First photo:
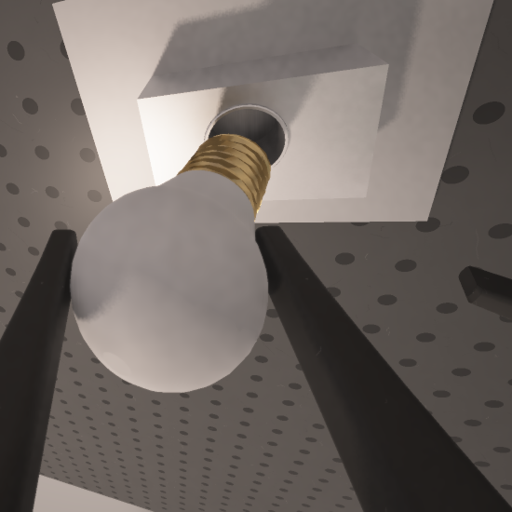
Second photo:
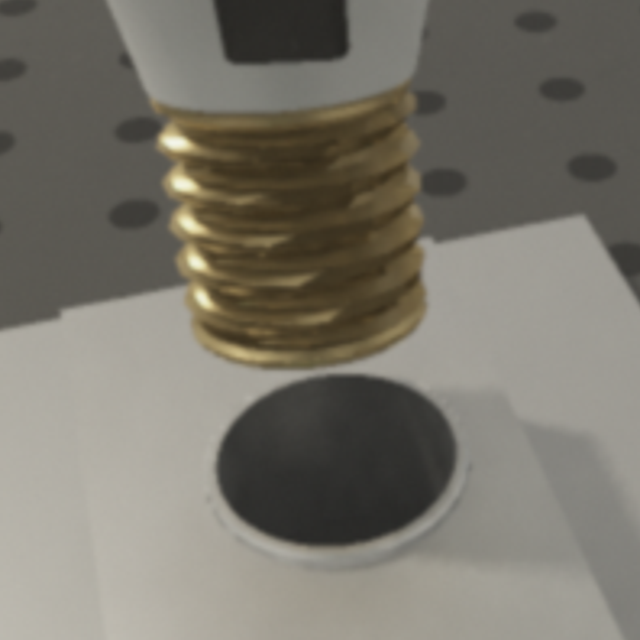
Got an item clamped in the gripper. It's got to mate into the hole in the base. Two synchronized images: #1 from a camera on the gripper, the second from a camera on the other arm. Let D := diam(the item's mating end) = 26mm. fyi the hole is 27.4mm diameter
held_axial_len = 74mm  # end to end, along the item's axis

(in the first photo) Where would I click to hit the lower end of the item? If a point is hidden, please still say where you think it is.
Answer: [231, 166]

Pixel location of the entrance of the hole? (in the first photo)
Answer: [244, 143]

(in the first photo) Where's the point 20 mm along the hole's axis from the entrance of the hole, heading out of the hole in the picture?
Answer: [247, 172]

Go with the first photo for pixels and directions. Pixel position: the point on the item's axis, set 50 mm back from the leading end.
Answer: [171, 269]

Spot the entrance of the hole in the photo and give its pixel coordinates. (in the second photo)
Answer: [336, 454]

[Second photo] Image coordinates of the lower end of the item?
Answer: [310, 321]

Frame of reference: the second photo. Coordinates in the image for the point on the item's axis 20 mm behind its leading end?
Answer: [289, 136]

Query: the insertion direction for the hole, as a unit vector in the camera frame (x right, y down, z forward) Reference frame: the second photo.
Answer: [0.02, 0.70, 0.72]

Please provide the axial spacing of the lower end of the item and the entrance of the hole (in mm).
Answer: 16 mm

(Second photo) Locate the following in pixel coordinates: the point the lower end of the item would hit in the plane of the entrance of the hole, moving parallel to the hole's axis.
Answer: [324, 426]

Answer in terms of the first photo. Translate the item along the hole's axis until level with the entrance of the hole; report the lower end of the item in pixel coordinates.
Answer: [231, 145]

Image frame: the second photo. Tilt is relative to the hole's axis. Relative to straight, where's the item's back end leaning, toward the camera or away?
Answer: It's leaning away from the camera.

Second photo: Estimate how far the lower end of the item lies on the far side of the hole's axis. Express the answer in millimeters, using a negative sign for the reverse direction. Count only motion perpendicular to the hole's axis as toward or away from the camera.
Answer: 5

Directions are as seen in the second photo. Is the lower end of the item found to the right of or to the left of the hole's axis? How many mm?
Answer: Left, 1 mm

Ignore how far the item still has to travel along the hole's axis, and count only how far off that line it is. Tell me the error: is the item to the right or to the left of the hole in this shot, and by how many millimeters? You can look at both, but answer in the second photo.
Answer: To the left, 1 millimeter

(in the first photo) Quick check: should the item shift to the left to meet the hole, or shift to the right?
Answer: It should shift to the right.
